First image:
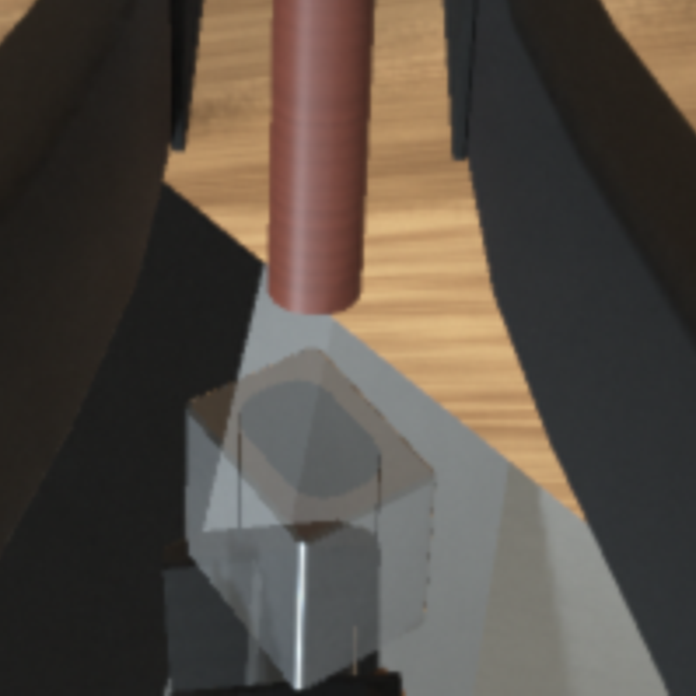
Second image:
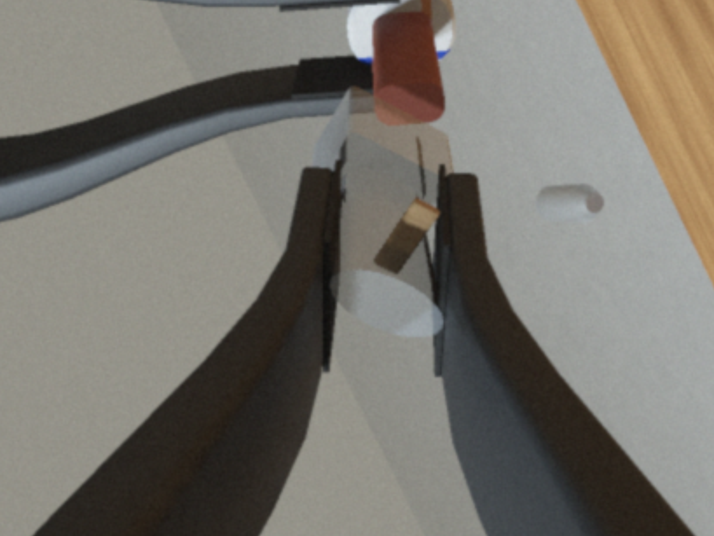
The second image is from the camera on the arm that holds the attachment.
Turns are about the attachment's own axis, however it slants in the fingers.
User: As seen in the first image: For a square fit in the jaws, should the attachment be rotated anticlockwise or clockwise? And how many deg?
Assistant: 28.2° clockwise

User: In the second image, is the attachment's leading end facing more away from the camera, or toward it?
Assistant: Away

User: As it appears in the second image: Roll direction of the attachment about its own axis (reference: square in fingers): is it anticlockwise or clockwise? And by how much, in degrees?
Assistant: 28.2° clockwise
